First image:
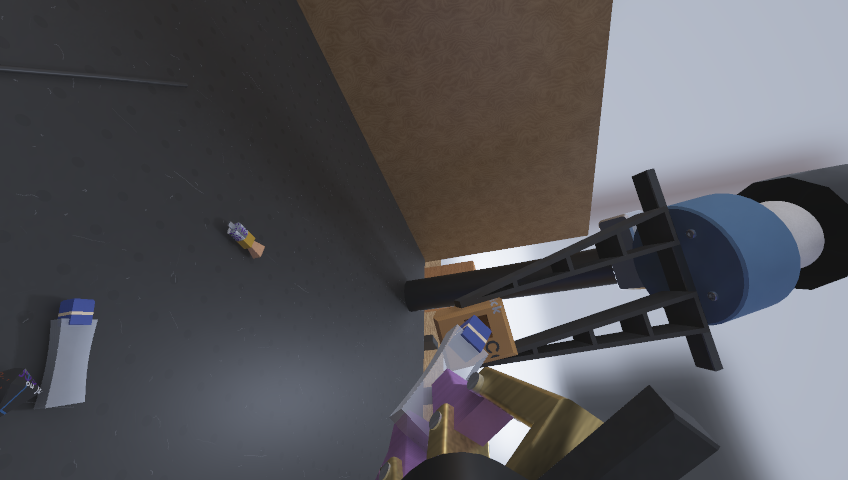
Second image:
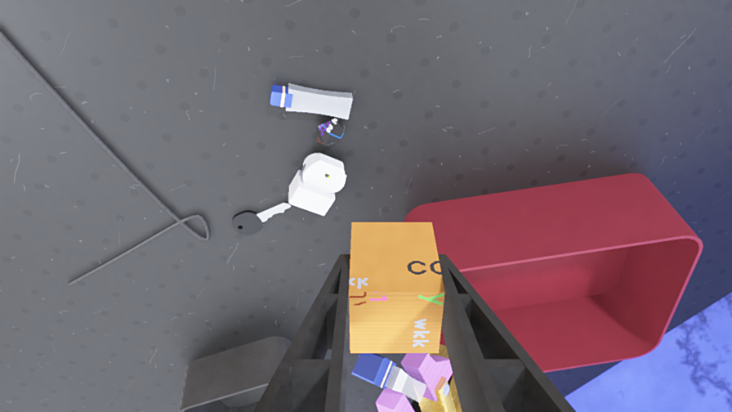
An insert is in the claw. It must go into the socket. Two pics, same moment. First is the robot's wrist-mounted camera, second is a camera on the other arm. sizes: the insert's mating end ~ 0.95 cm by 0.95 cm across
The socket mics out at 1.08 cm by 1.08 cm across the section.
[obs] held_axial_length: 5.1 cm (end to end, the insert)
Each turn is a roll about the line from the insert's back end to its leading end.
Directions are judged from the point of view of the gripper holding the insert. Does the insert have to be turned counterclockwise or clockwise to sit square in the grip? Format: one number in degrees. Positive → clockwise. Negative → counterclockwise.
-3.2

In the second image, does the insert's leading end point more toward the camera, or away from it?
Toward

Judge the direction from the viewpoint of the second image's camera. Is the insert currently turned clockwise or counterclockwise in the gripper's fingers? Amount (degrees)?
3.2° counterclockwise

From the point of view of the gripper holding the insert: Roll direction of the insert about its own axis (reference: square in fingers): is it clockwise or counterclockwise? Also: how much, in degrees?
3.2° clockwise
